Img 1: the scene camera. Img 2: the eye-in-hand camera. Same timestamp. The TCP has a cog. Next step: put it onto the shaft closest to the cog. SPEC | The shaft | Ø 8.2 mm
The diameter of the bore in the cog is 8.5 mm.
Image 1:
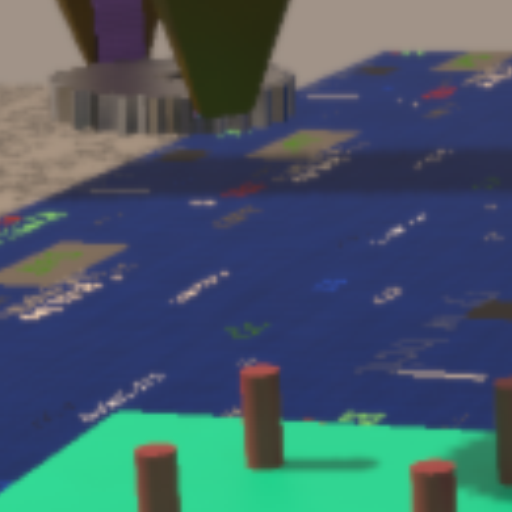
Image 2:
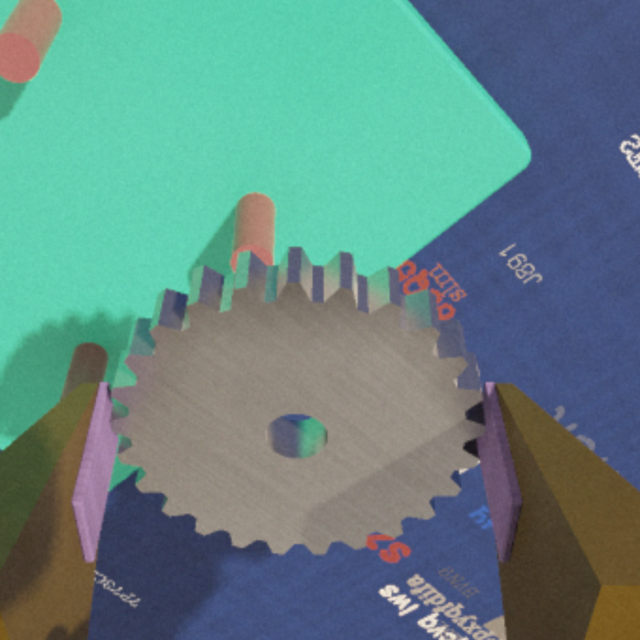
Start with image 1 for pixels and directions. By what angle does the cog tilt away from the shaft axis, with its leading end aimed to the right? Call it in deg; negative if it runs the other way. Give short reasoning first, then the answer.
Leading end at [173, 113]
10 mm back along its center line: [172, 65]
If it were straight, that would be at [169, 65]
The difference has a component of 2.4 px to the right
At about 4.89 px/mm, that's 2.4 / 4.89 = 0.5 mm
Its back end leans asin(0.5 / 10) = 3° that way, so its leading end points to the left
=> -3
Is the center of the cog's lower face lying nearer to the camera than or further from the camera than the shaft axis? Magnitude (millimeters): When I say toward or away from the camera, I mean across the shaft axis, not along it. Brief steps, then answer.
Image 1: leading end at [173, 113], shaft at [259, 370]
Image 2: leading end at [298, 398], shaft at [252, 263]
Let g be the gap along the axis, d the offset away from image 1's camera, and s the offset to the right in image 1
s ≈ -14.4 mm
In image 1 it looks 53.5 mm out along the axis: 0.96 g + 0.27 d = 53.5
In image 2 it looks 7.7 mm across the axis (right is positive): 0.95 d - 0.31 s = 7.7
Solving: g = 54.8 mm, d = 3.4 mm
=> 3.4 mm further
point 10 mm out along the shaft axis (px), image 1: [256, 323]
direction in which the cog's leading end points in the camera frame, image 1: [0.01, 0.98, 0.18]
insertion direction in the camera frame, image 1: [0.06, 0.98, 0.17]
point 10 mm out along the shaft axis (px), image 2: [250, 292]
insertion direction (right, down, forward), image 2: [0.00, -0.66, 0.75]
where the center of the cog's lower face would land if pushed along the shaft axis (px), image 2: [297, 206]
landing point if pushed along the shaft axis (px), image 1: [190, 370]
